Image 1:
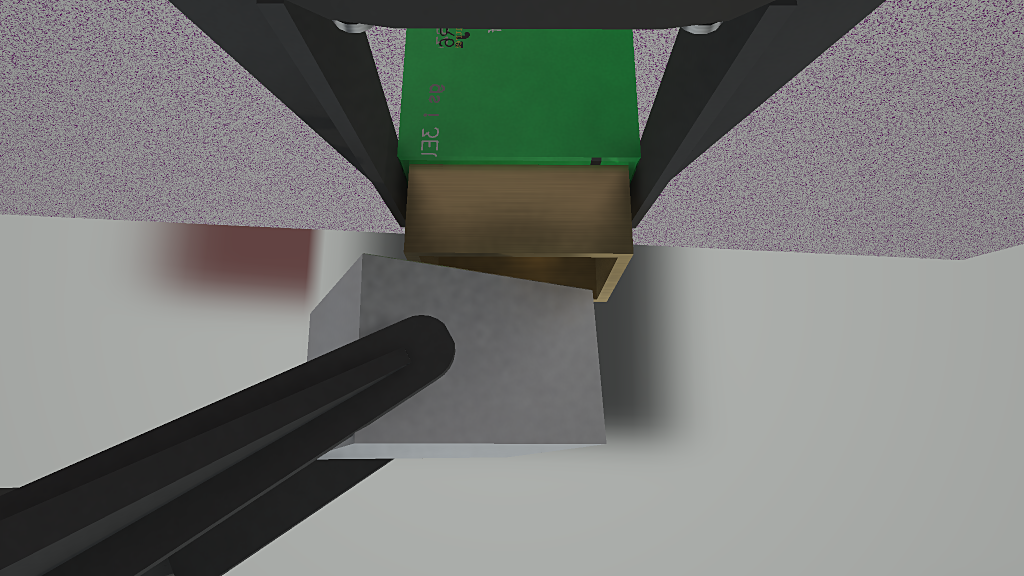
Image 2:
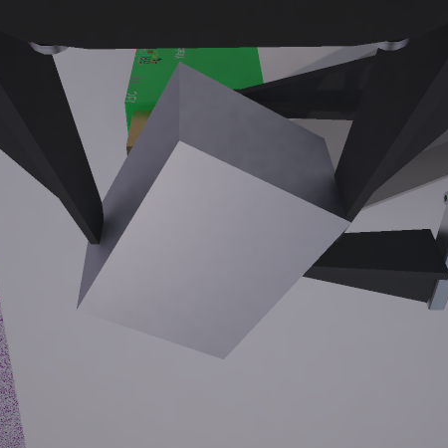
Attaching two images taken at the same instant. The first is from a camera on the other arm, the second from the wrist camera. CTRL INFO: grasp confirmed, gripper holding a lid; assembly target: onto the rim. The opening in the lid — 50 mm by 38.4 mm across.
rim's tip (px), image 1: [517, 280]
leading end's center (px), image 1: [447, 301]
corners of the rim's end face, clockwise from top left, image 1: [403, 252], [633, 253], [606, 301], [427, 300]
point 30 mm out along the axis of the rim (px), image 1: [517, 406]
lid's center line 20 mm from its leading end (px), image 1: [447, 385]
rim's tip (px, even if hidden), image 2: [196, 219]
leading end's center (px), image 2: [201, 181]
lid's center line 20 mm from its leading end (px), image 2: [203, 229]
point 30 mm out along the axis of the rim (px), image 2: [196, 287]
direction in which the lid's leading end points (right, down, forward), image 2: [-0.03, -0.71, 0.71]
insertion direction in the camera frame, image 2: [0.00, -0.67, 0.74]
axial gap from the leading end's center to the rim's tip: 6 mm
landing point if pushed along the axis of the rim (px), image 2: [201, 170]
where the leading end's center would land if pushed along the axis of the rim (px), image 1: [448, 277]
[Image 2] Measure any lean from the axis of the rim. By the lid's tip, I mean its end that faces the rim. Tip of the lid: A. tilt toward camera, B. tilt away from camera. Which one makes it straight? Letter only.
B
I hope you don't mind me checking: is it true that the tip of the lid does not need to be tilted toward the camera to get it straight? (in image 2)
Yes
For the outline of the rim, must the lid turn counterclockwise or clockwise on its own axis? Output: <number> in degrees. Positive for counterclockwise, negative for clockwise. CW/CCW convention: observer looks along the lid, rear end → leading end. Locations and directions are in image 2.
30
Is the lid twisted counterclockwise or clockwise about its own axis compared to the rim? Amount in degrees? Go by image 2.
clockwise, 30°
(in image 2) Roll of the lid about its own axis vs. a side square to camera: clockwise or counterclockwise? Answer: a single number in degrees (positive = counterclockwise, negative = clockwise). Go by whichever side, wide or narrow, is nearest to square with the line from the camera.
-32
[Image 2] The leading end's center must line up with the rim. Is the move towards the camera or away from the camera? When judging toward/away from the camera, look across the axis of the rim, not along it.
away
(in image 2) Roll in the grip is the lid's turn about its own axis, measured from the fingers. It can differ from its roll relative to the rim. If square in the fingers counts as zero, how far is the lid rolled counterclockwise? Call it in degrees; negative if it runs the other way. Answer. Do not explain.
-30
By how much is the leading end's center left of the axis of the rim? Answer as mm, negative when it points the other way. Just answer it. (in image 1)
17
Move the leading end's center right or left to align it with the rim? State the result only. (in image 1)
right
